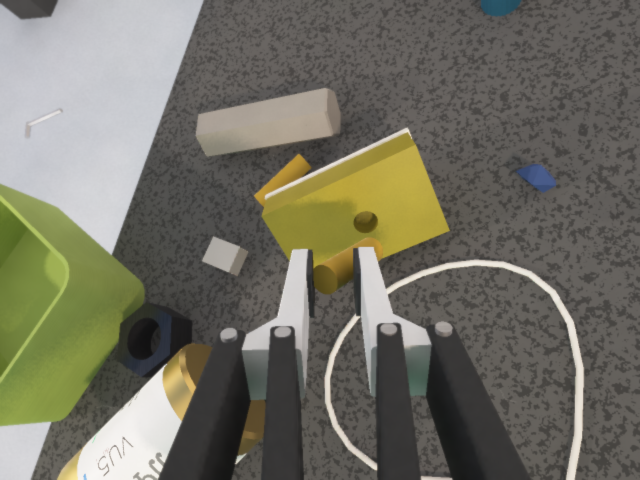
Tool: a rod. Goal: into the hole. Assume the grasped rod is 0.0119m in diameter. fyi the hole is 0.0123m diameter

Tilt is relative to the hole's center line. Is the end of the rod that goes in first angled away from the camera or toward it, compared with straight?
away

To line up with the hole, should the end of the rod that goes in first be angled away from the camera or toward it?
toward

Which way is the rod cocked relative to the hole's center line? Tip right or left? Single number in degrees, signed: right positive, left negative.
30.1

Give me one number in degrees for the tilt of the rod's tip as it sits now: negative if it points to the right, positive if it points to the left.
-30.1°

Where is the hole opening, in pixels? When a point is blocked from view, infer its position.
(365, 222)

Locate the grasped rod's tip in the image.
(371, 250)

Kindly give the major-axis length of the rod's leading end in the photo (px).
27

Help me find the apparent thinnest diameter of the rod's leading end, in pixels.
22

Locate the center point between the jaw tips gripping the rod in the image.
(333, 269)

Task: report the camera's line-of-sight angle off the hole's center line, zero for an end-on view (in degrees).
26.9

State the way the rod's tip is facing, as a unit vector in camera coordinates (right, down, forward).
[0.55, -0.29, 0.79]

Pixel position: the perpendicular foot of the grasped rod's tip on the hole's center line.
(370, 249)

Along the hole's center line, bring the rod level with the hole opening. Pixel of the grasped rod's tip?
(365, 222)
